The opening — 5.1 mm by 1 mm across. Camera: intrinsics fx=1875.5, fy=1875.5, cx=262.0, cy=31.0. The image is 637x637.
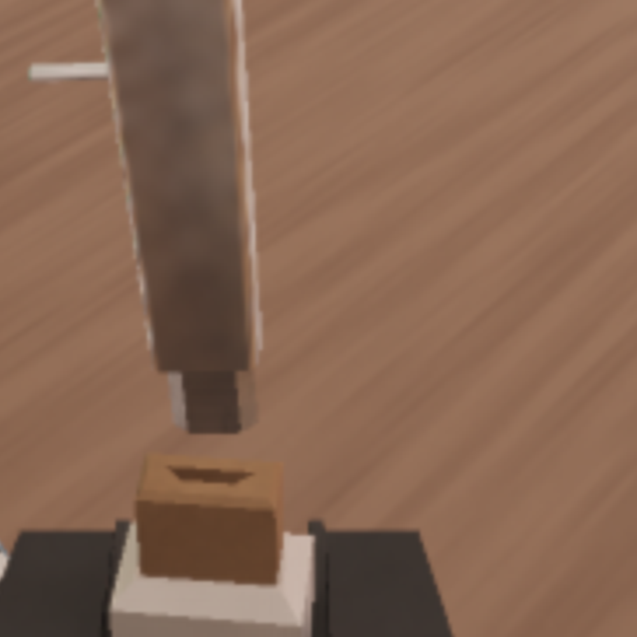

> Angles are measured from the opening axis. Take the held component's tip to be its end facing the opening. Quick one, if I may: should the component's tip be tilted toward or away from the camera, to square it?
Away
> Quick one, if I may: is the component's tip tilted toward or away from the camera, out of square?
Toward
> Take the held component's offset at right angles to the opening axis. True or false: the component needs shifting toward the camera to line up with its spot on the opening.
False
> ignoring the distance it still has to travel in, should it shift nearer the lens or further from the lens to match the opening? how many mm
further from the lens, 1 mm
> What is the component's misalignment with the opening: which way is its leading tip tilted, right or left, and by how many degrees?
Right, 3 degrees
